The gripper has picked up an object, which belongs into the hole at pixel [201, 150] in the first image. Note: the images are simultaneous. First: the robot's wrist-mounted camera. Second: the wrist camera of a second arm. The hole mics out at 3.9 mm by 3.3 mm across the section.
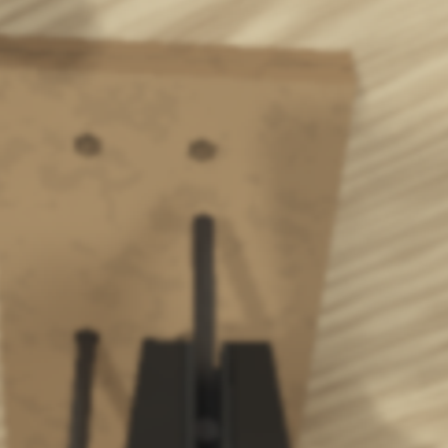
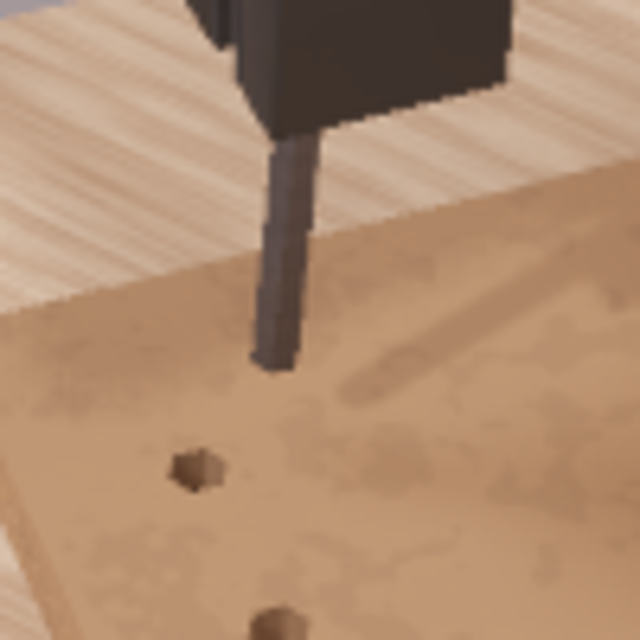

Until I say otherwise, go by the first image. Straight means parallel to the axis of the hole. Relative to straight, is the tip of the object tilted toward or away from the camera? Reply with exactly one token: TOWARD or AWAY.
TOWARD
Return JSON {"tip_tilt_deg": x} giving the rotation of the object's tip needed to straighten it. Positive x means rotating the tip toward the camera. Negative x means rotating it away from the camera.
{"tip_tilt_deg": -5.0}
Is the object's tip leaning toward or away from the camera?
It's leaning toward the camera.
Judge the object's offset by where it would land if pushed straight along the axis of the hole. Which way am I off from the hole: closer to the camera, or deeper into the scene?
Deeper into the scene.
